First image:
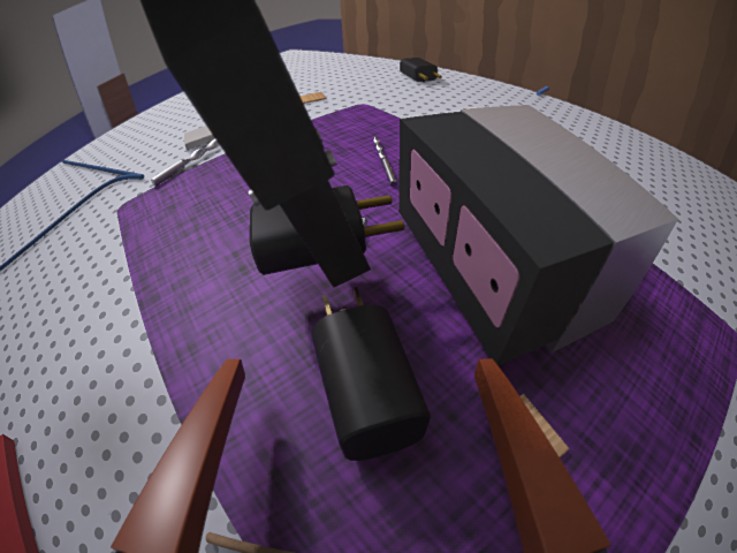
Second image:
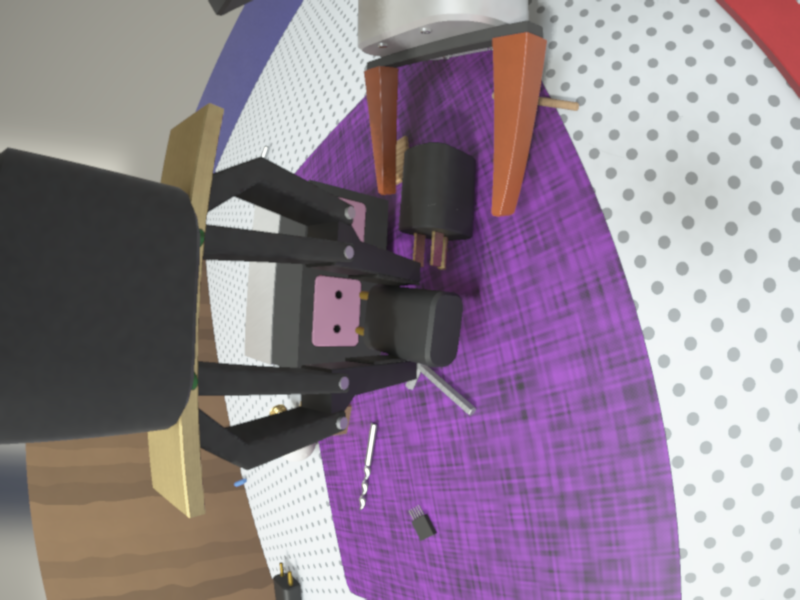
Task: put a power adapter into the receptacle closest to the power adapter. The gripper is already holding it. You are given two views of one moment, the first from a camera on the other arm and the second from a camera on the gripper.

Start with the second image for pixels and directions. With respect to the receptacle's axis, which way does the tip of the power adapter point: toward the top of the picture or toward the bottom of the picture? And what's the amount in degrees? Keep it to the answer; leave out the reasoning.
5° up

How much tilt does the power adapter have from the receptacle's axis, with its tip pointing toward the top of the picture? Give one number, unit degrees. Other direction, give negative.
+5

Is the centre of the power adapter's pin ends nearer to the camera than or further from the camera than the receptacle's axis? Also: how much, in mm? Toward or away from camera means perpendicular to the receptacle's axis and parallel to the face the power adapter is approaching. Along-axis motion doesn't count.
4 mm further

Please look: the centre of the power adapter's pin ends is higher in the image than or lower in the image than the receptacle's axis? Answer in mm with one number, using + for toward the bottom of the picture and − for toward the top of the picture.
0

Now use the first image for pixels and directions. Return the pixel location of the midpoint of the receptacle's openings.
[427, 196]

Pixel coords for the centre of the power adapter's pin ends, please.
[397, 211]

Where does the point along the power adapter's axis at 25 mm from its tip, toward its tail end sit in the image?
[340, 221]

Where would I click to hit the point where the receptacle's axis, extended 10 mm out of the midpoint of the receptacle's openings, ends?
[406, 201]

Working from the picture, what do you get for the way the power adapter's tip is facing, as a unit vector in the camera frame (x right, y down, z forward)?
[0.97, -0.20, 0.12]

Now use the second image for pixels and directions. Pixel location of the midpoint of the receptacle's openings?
[337, 311]

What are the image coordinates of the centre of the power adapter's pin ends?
[359, 312]

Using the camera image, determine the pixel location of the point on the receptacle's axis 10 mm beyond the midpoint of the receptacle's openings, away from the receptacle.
[348, 312]

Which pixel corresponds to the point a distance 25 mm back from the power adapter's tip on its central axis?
[389, 318]

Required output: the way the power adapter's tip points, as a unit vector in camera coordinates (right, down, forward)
[-0.66, -0.10, 0.74]

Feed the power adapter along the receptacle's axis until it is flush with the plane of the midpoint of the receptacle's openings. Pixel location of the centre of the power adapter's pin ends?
[344, 311]

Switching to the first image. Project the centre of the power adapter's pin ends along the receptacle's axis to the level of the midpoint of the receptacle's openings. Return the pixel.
[427, 204]
